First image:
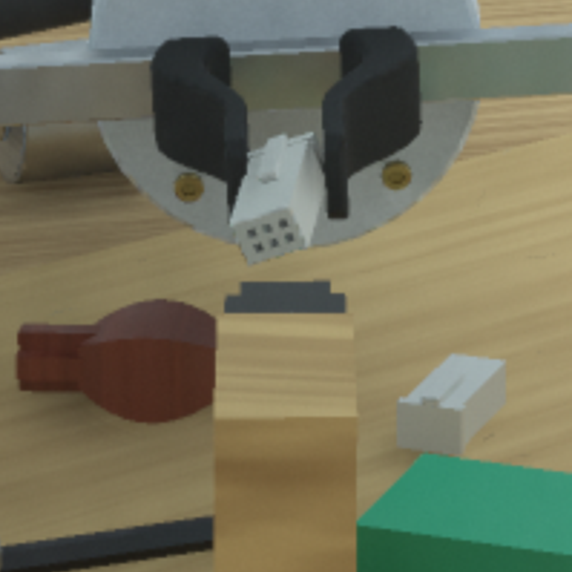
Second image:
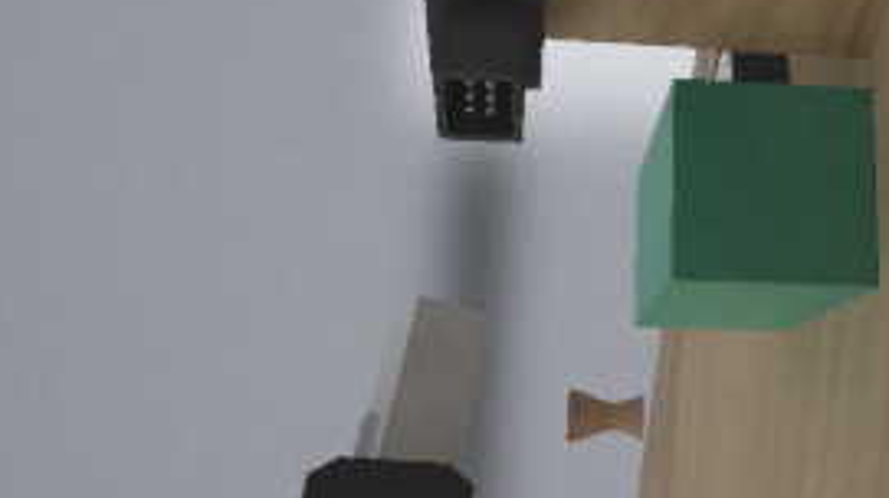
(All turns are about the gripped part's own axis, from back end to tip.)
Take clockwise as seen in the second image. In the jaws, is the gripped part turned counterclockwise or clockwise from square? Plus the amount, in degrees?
19° clockwise

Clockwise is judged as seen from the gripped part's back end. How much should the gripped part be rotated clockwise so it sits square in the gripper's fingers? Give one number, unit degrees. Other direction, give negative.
-19

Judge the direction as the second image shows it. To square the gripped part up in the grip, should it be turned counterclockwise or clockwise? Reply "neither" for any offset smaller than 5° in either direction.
counterclockwise

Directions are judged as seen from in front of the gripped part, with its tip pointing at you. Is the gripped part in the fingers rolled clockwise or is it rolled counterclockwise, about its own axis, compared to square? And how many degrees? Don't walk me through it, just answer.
19° counterclockwise
